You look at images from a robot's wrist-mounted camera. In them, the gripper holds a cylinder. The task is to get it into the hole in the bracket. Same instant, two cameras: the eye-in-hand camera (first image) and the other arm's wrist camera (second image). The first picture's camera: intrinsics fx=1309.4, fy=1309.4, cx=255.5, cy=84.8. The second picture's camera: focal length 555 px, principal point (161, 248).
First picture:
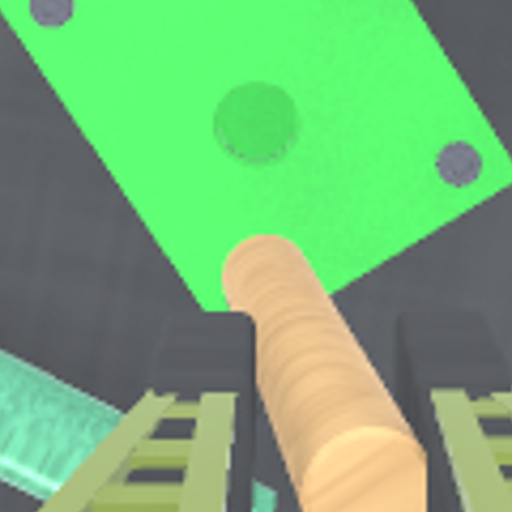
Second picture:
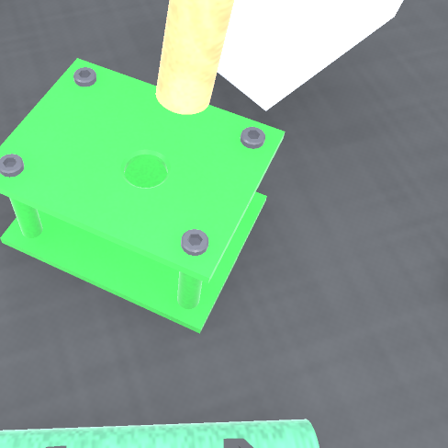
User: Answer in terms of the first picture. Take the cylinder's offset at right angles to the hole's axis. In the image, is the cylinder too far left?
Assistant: No
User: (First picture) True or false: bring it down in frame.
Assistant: False
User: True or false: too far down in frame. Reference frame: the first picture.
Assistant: True
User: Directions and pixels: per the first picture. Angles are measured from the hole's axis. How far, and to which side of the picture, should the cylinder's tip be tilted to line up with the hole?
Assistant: 9° to the right
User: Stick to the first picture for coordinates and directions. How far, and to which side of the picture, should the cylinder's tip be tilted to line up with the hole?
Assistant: 9° to the right
